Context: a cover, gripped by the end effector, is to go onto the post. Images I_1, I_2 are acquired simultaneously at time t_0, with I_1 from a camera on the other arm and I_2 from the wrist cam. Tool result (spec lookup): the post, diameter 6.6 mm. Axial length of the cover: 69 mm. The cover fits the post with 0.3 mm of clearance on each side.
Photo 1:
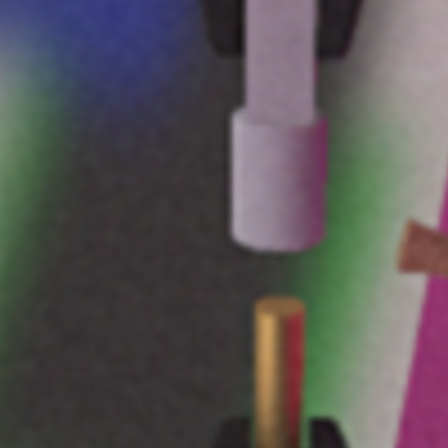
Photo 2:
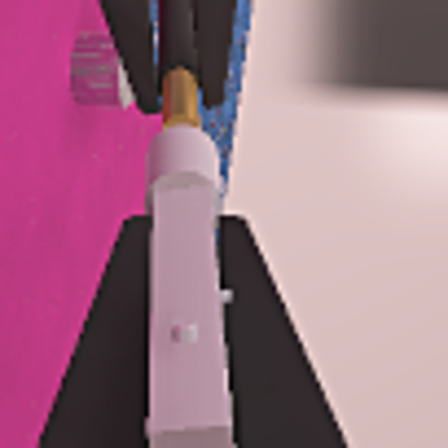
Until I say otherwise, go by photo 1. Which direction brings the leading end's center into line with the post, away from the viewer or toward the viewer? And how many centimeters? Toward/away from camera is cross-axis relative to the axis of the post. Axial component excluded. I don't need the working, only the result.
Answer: 0.00 cm

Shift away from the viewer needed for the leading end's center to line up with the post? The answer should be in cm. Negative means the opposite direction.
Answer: 0.00
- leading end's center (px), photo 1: [279, 235]
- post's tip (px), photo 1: [279, 306]
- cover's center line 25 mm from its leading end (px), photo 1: [280, 49]
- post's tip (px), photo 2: [181, 132]
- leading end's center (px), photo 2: [182, 158]
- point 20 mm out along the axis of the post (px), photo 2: [183, 187]
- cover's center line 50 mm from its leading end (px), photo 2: [188, 342]
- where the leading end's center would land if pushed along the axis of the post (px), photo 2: [181, 132]
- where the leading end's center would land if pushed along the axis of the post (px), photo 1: [279, 306]

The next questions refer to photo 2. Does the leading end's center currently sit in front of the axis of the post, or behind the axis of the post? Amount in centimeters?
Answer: 0.00 cm
